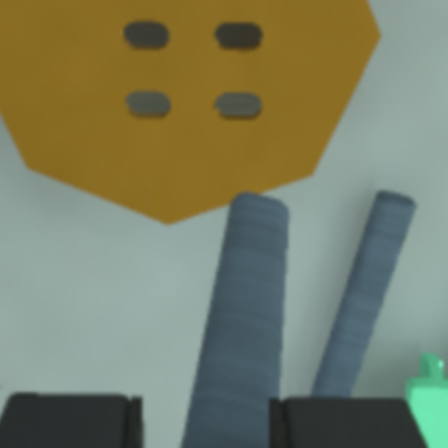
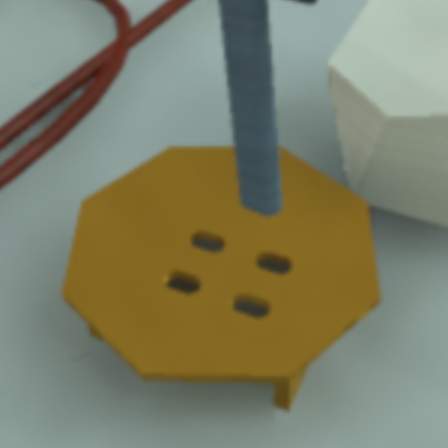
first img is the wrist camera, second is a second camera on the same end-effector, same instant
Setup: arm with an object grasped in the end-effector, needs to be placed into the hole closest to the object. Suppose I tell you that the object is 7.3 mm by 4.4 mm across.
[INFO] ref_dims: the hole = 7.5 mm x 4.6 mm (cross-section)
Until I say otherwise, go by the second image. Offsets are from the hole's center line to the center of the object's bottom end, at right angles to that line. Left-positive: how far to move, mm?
1.9 mm

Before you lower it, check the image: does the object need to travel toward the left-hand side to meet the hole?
Yes

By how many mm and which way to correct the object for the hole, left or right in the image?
1.9 mm left

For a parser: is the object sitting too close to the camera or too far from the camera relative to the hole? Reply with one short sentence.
It is too close to the camera.

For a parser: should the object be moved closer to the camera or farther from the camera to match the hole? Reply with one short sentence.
It should be moved farther from the camera.

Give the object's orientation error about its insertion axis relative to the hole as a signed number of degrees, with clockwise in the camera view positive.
12°

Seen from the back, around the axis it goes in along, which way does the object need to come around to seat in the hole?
Counterclockwise

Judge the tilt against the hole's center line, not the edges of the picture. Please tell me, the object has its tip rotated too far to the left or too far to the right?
Too far to the right.

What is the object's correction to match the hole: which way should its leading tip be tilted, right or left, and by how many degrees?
Left, 4 degrees

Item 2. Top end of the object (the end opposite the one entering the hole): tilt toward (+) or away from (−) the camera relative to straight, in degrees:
-2°

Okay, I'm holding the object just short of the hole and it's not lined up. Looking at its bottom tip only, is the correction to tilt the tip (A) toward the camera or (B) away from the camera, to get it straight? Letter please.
B
